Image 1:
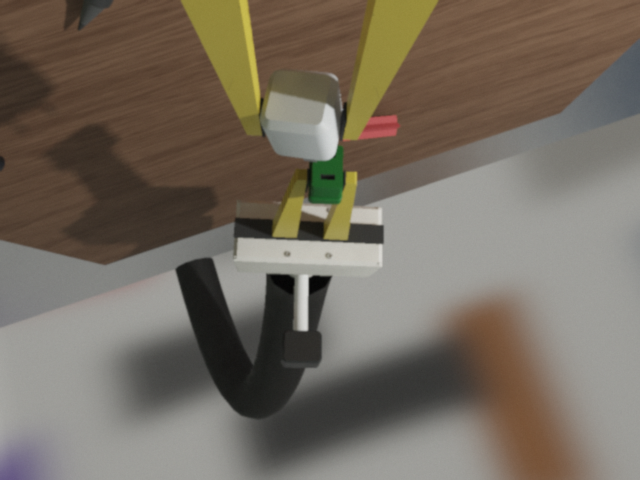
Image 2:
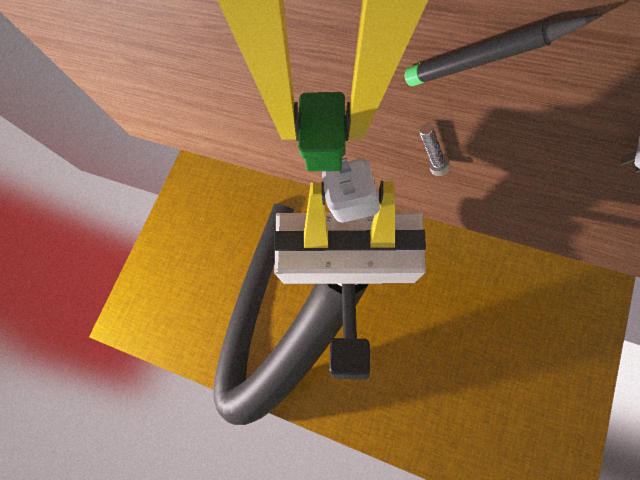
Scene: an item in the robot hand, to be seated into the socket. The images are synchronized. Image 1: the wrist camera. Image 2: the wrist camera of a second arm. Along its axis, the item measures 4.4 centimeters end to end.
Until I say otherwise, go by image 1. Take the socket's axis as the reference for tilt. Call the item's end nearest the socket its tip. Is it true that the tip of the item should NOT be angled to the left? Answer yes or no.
no
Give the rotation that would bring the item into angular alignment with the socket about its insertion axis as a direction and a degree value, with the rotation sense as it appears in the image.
anticlockwise 10 deg
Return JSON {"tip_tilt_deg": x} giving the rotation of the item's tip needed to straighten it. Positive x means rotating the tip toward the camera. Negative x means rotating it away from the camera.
{"tip_tilt_deg": 2}
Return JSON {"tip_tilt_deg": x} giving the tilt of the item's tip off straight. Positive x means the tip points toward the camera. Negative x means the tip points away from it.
{"tip_tilt_deg": -2}
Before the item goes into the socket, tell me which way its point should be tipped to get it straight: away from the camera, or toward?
Toward
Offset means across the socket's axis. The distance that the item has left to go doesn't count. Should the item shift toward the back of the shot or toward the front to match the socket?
Toward the back
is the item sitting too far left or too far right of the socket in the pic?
too far left
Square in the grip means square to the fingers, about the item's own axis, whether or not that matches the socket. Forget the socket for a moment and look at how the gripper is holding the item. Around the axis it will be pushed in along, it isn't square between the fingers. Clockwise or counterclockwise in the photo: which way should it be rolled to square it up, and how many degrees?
counterclockwise, 10 degrees
